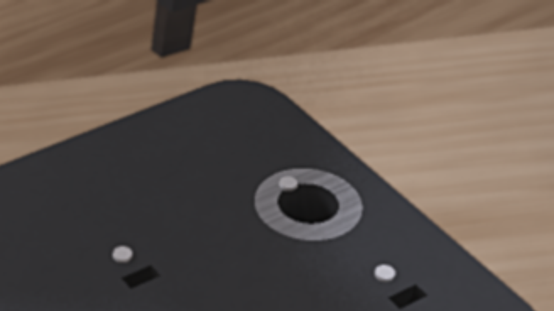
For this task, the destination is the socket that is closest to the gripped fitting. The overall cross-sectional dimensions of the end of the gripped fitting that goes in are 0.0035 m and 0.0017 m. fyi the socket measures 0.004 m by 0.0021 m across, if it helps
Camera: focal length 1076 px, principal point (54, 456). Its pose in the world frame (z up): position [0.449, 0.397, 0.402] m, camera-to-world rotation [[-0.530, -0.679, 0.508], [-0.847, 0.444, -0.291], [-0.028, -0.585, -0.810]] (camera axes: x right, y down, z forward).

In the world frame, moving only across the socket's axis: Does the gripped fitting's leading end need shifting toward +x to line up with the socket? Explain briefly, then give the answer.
Move to the right ≈ -1.6 mm, along [-0.61, -0.79, 0.00]
Move further from the camera ≈ -3.8 mm, along [0.79, -0.61, 0.00]
x: -1.6 × -0.61 + -3.8 × 0.79 = -2.0 mm
Final answer: no
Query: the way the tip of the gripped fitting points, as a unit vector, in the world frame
[-0.04, 0.12, -0.99]
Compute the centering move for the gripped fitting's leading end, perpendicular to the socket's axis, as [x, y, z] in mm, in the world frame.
[-2.1, 3.6, 0.0]
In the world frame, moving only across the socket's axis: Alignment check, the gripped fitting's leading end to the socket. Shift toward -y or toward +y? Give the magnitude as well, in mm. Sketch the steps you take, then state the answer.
Move to the right ≈ -1.6 mm, along [-0.61, -0.79, 0.00]
Move further from the camera ≈ -3.8 mm, along [0.79, -0.61, 0.00]
y: -1.6 × -0.79 + -3.8 × -0.61 = 3.6 mm
Final answer: 3.6 mm +y
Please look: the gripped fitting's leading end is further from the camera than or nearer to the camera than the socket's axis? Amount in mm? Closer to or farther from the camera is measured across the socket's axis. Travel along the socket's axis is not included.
3.8 mm further
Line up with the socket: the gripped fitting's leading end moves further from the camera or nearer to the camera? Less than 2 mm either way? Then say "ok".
nearer
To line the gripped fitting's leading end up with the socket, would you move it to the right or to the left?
left
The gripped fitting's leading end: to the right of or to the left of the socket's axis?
right
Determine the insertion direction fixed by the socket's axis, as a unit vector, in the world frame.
[0.00, 0.00, -1.00]
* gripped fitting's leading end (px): (170, 50)
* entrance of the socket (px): (140, 276)
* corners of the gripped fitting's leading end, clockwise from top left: (150, 51), (180, 42), (191, 49), (160, 59)
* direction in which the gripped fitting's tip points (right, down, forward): [-0.05, 0.66, 0.75]
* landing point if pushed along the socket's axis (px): (157, 253)
